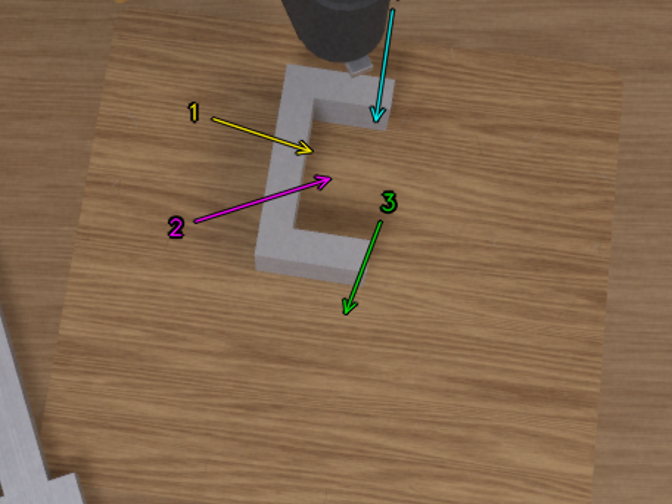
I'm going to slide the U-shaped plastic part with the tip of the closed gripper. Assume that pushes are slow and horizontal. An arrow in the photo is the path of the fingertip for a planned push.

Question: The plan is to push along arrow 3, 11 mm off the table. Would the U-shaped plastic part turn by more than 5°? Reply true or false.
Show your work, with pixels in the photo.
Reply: The push goes from (380, 221) to (345, 312).
In the photo, it goes mostly down.
The center of mass is at (310, 173).
The push's line passes right of the center of mass.
Pushing down, right of the center of mass, turns it clockwise.
Answer: true
